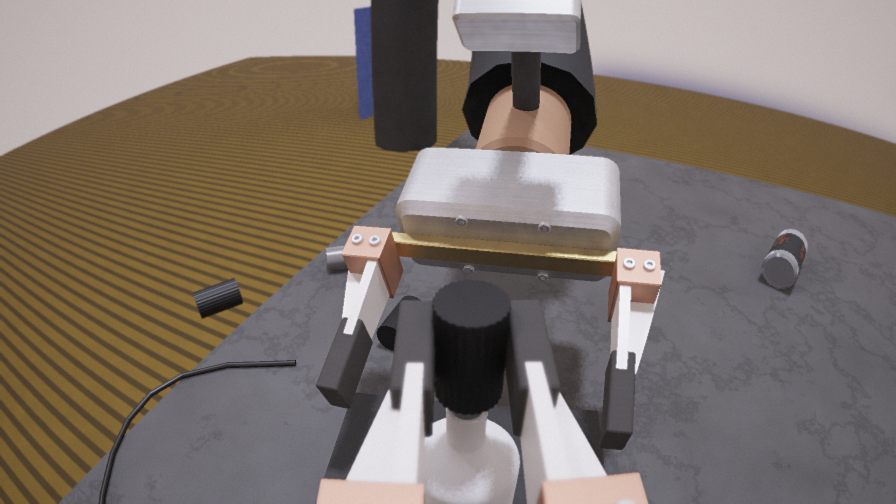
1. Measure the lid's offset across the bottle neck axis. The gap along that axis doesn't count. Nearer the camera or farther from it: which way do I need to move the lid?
Farther from it.
